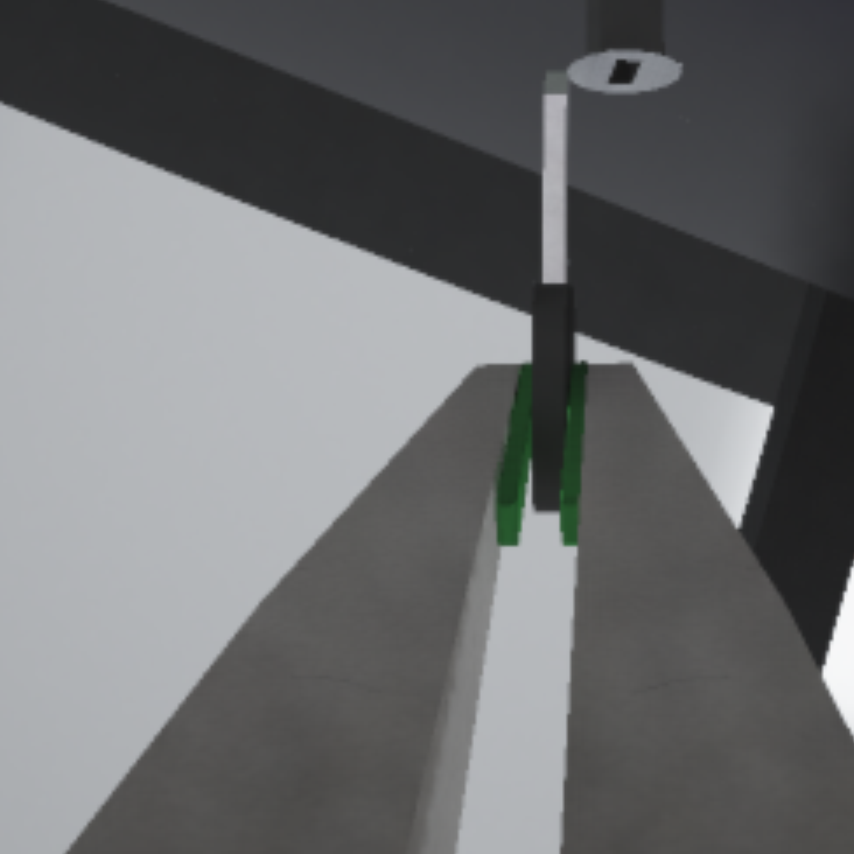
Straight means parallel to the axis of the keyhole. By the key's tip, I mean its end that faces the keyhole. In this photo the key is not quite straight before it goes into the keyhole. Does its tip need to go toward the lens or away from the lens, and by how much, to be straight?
Away from the lens, 11°

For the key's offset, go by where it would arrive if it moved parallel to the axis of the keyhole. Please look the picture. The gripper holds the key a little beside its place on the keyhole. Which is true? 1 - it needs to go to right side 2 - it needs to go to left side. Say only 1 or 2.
1

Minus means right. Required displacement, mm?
-7.6 mm
